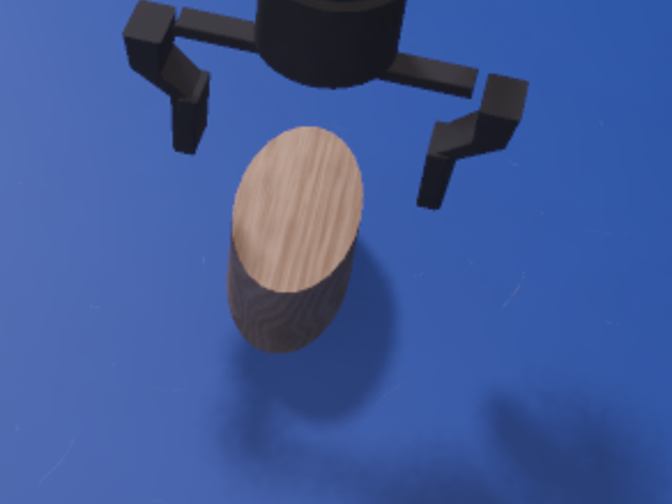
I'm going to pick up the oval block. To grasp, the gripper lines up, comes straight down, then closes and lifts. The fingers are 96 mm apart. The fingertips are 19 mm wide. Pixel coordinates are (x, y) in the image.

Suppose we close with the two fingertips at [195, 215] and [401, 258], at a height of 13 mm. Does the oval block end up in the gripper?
Yes
